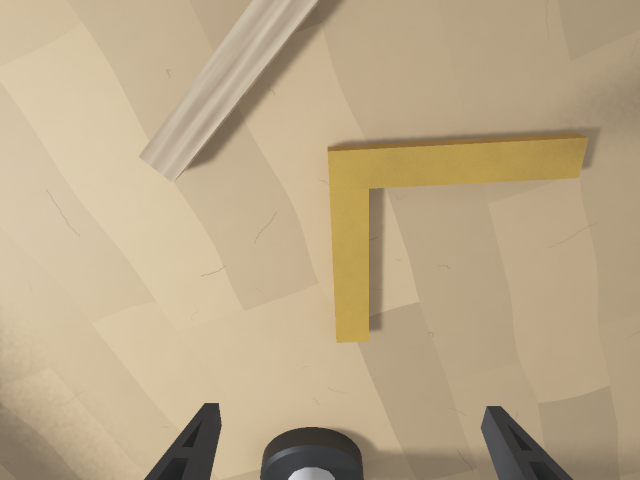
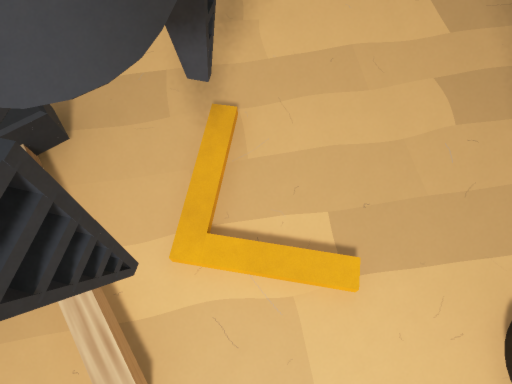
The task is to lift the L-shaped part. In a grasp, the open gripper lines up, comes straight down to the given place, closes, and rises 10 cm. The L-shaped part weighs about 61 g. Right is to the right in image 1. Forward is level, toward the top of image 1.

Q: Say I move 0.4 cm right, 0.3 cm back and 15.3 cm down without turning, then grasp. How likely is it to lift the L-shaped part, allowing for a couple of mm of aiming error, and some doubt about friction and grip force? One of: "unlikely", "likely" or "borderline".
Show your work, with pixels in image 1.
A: Open fingertips: (282, 210) and (400, 211)
Their height above the table: 0.6 cm
Way in: clear.
The fingers overlap it by 0.6 cm from their tips.
Width at the pads: 2.3 cm
Once gripped, the pads press on it head-on.
Weight: about 61 g
Center of mass: (403, 213), 3.4 cm horizontally from the middle of where it's gripped
The pads can hold that.
Answer: likely

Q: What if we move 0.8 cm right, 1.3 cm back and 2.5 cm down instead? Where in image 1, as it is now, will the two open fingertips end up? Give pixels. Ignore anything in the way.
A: (264, 380) and (474, 383)
